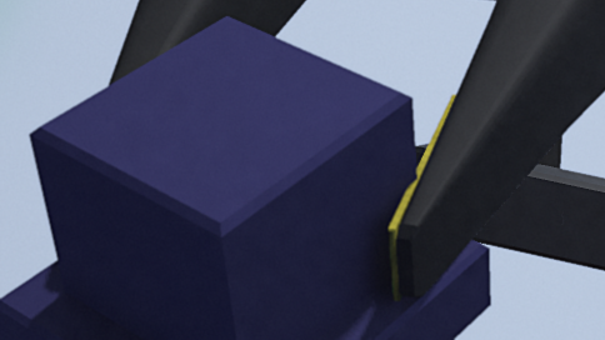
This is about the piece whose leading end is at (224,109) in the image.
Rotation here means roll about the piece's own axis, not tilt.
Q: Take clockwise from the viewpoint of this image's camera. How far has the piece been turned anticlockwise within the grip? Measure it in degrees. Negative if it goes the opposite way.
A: -23
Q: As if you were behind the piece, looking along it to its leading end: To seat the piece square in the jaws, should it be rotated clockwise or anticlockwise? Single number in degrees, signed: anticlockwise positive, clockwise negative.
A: -23
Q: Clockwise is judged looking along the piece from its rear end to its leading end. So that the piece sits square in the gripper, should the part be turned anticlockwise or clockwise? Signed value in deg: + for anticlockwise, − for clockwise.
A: -23
